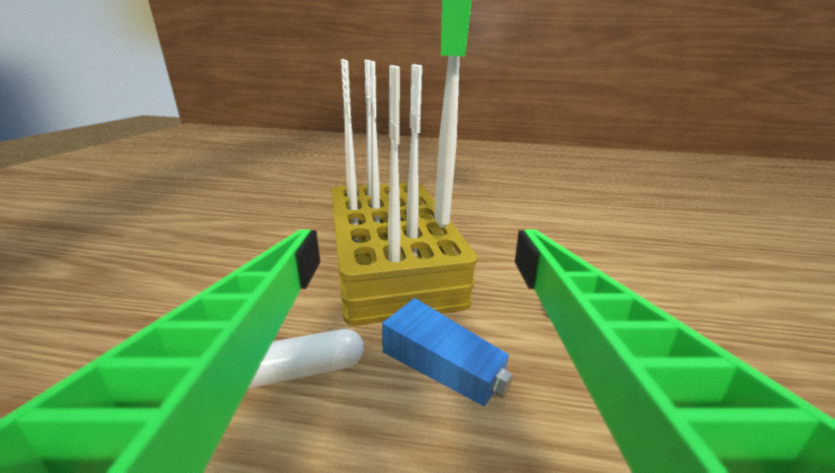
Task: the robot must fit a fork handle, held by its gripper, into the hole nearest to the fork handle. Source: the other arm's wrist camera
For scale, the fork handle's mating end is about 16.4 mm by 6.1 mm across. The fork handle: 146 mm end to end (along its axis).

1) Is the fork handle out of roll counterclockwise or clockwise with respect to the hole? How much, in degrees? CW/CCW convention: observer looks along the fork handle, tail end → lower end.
5° counterclockwise

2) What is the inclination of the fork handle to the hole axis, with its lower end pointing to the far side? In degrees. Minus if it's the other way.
1

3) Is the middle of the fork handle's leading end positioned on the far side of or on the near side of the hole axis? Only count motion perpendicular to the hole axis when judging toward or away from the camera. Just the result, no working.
Near side

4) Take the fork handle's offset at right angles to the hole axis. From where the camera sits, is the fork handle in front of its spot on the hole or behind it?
in front

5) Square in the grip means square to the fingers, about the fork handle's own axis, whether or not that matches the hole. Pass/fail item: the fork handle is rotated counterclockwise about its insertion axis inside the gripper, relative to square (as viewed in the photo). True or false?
True

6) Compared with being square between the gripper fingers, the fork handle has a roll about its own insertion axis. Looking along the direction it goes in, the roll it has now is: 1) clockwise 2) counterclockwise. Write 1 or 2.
2

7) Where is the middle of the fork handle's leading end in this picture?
(441, 224)

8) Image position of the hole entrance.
(448, 247)

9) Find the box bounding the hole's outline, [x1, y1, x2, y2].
[436, 239, 461, 256]

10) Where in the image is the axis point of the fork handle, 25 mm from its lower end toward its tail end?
(444, 188)

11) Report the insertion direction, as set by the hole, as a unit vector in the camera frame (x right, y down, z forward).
[-0.03, 0.89, 0.46]

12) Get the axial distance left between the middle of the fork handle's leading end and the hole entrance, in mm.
18.0

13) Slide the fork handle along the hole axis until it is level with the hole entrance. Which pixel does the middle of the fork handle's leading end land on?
(439, 248)
